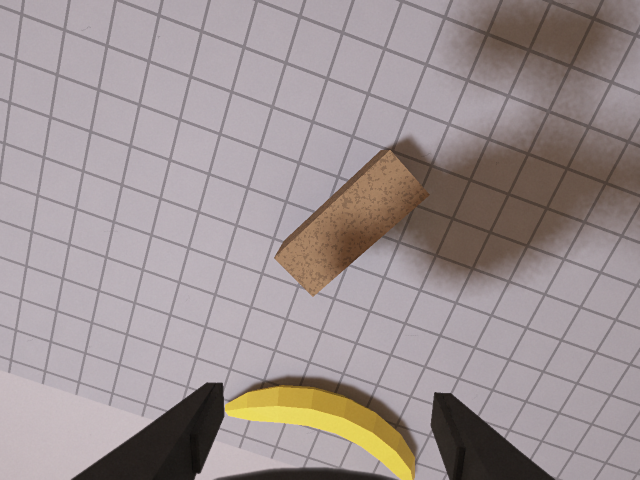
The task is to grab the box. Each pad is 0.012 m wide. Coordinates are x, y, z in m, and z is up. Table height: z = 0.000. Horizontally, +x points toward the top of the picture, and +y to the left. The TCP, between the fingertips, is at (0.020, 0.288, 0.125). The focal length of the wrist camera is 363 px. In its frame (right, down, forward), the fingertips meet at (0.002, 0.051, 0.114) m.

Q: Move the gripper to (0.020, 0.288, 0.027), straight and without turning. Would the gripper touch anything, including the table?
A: No.

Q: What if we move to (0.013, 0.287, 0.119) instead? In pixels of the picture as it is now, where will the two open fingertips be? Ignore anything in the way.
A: (233, 402) and (427, 411)

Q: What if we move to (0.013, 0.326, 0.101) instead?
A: (146, 369) and (313, 376)
